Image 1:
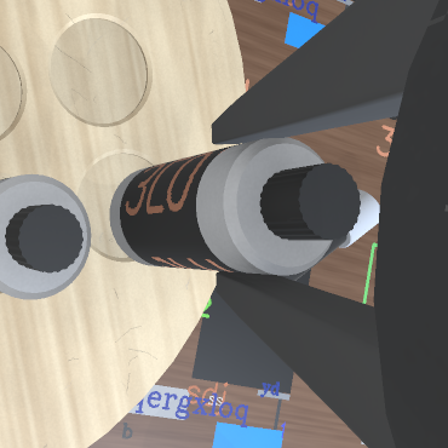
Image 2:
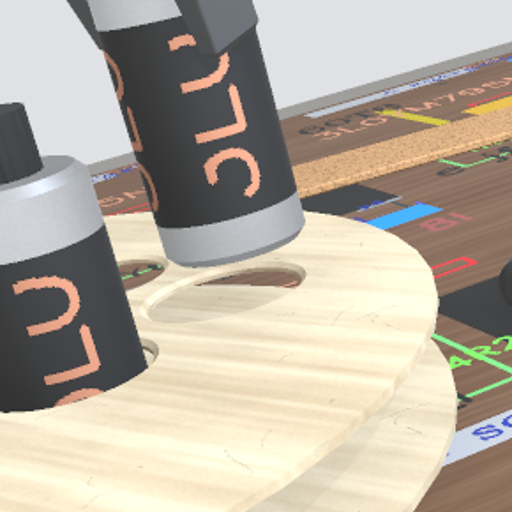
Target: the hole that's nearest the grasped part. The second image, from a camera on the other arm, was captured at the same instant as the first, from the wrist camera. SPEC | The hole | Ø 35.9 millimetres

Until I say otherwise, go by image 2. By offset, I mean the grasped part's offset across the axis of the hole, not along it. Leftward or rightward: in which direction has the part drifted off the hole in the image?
Rightward

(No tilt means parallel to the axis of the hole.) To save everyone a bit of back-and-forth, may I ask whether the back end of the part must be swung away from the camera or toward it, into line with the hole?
Toward

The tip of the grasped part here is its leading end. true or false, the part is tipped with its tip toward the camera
true
